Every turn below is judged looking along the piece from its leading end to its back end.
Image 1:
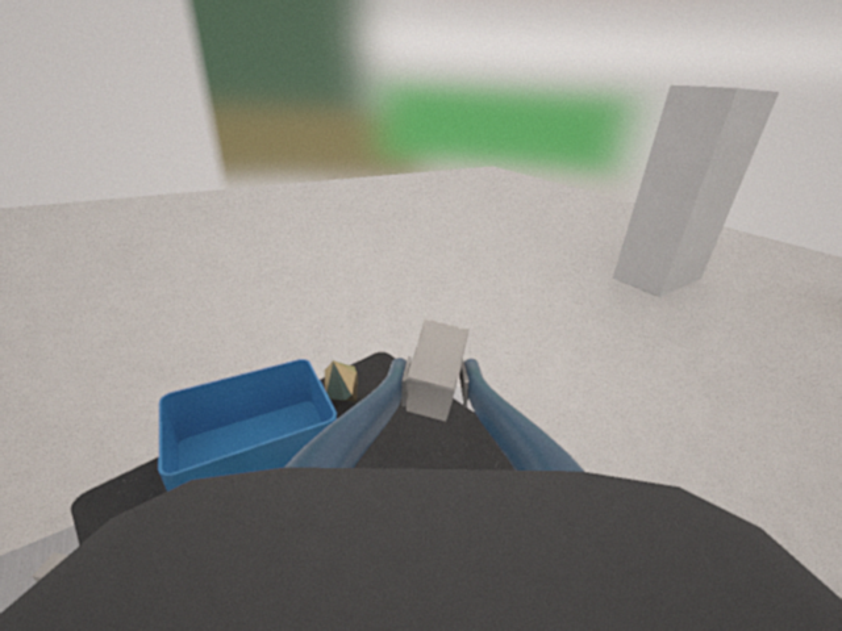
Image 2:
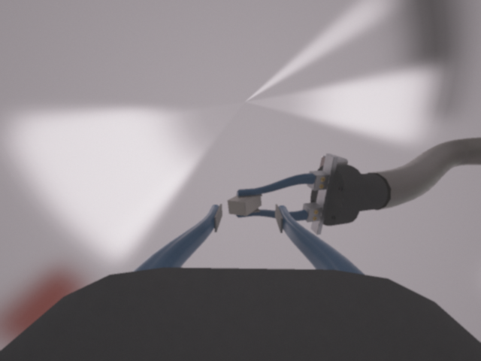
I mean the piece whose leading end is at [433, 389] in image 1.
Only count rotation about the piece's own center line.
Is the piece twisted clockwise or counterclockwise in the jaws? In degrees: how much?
14 degrees counterclockwise
